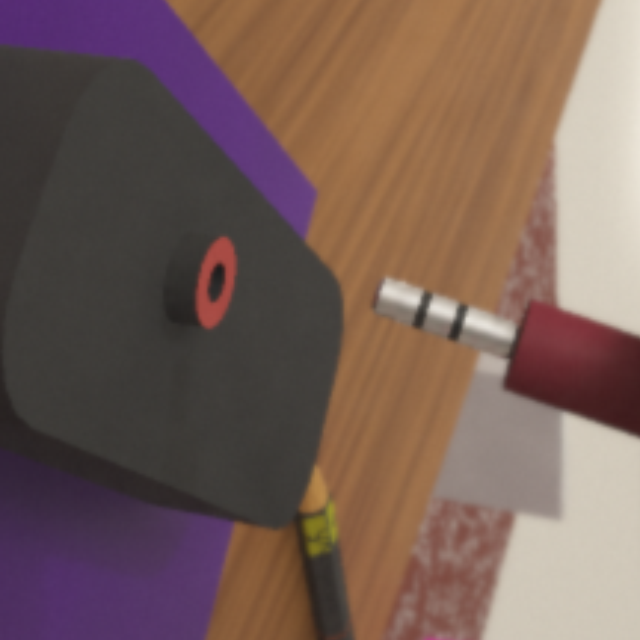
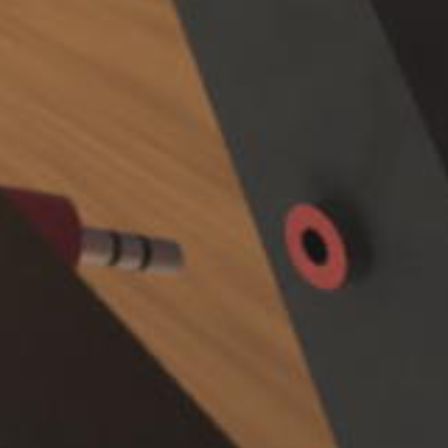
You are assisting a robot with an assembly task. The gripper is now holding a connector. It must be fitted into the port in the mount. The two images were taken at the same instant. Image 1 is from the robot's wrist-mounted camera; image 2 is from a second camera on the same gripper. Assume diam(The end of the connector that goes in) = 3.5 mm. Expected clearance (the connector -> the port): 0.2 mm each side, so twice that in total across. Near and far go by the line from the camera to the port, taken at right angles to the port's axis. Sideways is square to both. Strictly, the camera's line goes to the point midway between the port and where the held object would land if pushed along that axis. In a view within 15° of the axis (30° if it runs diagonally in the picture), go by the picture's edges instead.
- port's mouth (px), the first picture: (216, 282)
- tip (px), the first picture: (375, 293)
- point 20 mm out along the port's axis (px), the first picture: (416, 313)
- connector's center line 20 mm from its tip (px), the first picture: (577, 364)
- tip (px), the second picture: (176, 258)
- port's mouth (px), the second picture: (314, 246)
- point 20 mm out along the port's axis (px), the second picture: (149, 280)
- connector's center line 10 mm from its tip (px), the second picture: (92, 244)
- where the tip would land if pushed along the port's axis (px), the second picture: (299, 233)
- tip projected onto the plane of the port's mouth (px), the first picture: (226, 270)

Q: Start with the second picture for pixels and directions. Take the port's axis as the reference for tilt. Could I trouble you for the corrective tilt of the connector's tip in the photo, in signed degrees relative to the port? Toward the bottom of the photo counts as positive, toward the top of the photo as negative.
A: -16°

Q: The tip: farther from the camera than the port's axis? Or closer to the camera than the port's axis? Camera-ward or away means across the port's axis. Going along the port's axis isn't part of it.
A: farther

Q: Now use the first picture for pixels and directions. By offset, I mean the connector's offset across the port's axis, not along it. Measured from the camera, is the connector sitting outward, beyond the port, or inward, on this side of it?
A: Outward
